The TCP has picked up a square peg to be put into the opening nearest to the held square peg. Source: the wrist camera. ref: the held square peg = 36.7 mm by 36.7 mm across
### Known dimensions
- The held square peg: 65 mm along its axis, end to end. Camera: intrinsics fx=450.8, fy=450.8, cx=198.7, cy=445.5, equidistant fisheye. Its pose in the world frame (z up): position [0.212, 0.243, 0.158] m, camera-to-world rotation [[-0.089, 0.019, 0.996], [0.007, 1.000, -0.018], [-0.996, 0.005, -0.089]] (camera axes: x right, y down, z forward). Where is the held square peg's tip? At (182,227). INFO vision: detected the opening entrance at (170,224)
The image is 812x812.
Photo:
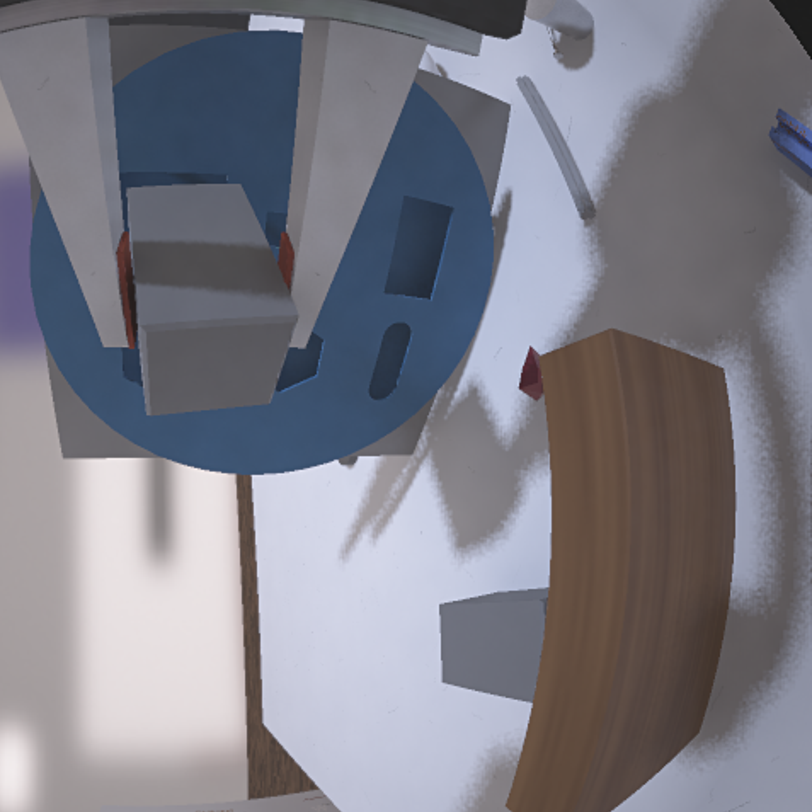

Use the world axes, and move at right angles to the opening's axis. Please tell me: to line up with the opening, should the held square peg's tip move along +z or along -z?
+z
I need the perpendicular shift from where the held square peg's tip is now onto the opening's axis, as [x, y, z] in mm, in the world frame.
[1.1, 1.3, 3.7]
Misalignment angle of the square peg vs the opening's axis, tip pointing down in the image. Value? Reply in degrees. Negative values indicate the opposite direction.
-22.7
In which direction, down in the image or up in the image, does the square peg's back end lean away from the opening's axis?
down
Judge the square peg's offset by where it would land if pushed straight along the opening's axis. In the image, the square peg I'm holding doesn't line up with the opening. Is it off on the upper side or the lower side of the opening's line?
upper
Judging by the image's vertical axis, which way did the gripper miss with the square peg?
Up
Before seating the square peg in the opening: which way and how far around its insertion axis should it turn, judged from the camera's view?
clockwise 2.3°
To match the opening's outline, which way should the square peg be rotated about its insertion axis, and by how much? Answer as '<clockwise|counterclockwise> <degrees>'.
clockwise 2.3
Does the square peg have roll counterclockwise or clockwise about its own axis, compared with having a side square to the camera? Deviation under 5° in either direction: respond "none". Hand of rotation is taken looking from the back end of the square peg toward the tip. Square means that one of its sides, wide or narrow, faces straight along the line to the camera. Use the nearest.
clockwise
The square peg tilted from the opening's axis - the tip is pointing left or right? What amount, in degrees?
left, 5.2°
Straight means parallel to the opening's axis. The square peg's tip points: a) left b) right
a
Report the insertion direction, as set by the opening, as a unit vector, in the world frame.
[0.77, -0.64, 0.00]
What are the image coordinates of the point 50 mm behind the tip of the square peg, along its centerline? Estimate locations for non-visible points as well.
(206,329)
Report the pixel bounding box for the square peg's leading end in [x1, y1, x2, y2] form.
[130, 185, 235, 268]
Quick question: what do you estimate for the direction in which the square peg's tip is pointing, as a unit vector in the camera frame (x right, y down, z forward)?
[-0.16, -0.87, 0.46]
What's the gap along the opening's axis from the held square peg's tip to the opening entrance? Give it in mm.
Unclear from nearly end-on: about 11 to 30 mm. A side view would help.
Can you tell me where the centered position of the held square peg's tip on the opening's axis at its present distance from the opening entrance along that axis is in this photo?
(171,232)
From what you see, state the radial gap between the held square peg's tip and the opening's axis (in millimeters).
4.1 mm
